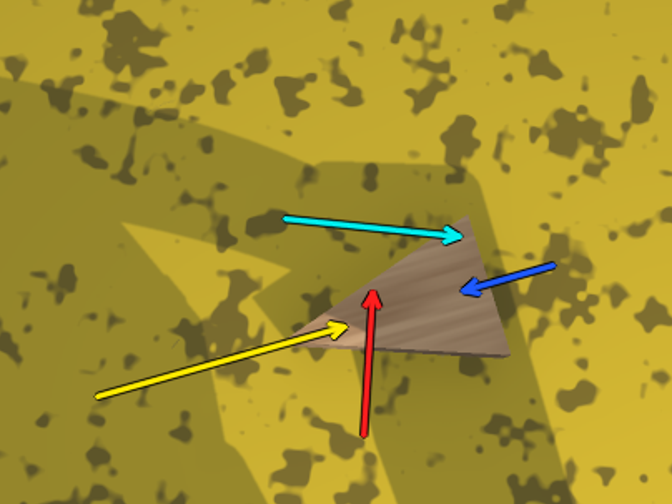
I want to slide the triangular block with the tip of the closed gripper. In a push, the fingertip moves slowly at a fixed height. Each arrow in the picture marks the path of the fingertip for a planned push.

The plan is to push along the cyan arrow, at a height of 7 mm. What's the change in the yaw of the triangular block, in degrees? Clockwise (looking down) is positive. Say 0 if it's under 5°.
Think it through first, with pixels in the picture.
The push goes from (285, 218) to (458, 236).
In the picture, it goes mostly right.
The center of mass is at (419, 306).
The push's line passes above the center of mass.
Pushing right, above the center of mass, turns it clockwise.
Answer: 21
